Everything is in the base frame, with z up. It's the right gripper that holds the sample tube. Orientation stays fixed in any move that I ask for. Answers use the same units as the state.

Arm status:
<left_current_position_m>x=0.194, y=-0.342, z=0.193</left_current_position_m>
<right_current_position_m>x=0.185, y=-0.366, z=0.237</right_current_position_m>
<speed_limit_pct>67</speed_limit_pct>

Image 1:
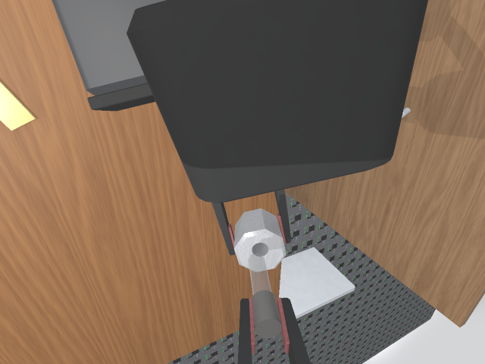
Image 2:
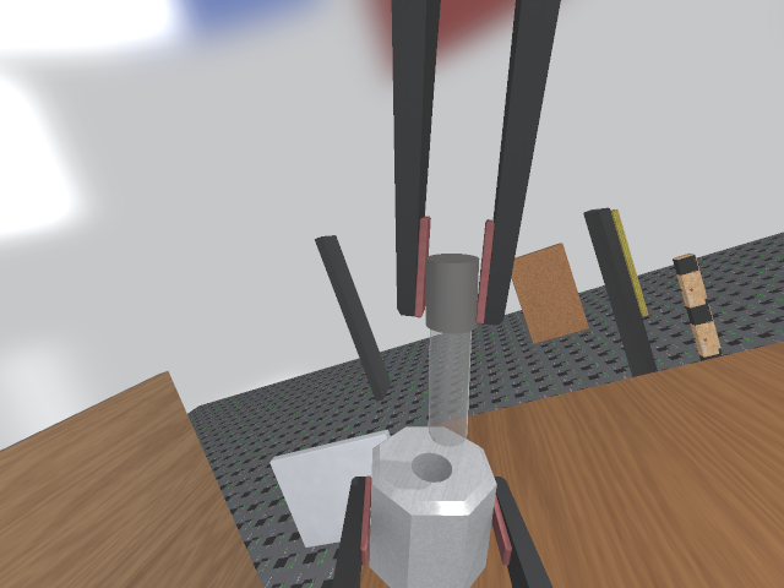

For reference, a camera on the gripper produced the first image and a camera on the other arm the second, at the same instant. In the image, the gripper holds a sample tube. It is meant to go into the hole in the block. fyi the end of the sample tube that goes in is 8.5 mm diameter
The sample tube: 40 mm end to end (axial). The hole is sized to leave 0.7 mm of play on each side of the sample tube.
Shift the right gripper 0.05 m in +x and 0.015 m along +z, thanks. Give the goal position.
x=0.235, y=-0.366, z=0.252
